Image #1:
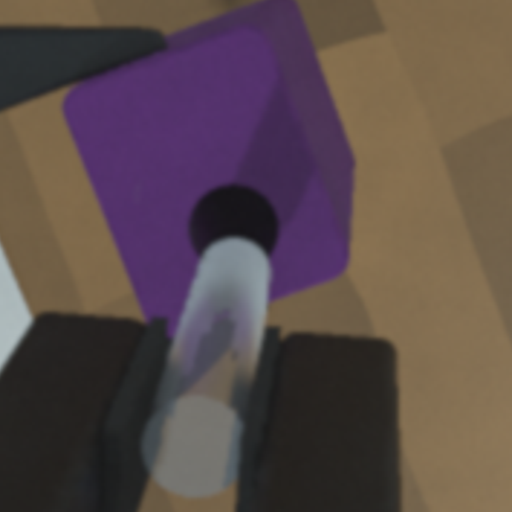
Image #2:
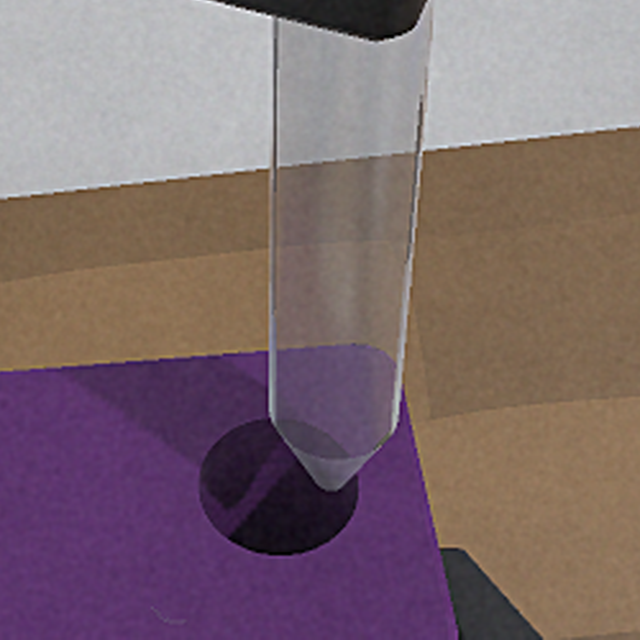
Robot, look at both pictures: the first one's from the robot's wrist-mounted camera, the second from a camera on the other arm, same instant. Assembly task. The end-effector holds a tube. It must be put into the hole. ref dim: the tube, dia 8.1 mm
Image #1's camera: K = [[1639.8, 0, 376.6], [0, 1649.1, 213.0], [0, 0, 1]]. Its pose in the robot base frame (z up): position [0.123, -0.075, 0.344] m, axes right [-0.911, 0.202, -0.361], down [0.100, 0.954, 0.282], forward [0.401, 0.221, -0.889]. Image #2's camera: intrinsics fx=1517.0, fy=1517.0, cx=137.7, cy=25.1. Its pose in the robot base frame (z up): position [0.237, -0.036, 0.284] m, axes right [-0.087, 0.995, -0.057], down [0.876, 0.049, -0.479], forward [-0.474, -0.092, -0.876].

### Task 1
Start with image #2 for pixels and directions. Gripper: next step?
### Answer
Move the tube 3.4 mm left. Then slide it straight in.
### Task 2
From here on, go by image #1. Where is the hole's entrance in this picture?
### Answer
(233, 229)
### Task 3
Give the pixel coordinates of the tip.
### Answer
(237, 260)
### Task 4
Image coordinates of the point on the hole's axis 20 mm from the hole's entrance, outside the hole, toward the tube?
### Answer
(218, 264)
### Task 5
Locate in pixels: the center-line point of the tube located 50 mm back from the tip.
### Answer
(208, 385)
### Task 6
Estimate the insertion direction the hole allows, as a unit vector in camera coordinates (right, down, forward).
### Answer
[0.00, -0.18, 0.98]
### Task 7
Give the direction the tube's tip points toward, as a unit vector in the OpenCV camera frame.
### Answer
[-0.03, -0.19, 0.98]
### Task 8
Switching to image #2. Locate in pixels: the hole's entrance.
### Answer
(278, 484)
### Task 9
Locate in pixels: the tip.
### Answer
(330, 477)
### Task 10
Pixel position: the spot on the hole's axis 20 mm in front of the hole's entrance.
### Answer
(274, 281)
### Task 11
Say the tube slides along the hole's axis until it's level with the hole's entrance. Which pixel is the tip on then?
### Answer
(329, 489)
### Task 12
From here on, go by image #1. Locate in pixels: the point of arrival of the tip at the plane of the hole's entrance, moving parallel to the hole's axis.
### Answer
(238, 257)
